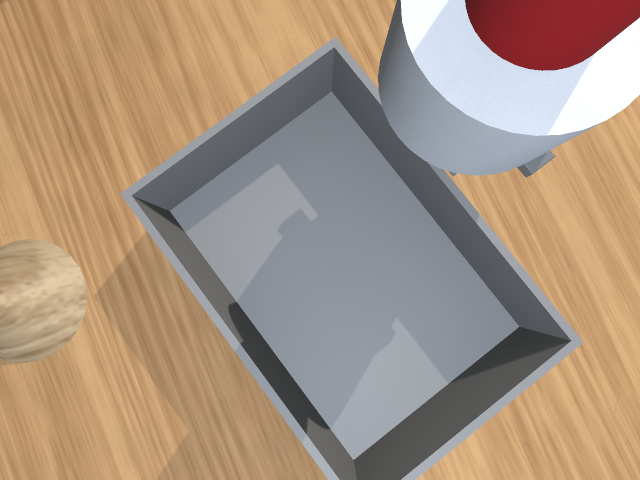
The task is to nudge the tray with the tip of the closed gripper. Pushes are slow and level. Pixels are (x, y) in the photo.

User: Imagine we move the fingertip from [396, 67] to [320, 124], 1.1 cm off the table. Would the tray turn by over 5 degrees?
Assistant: Yes
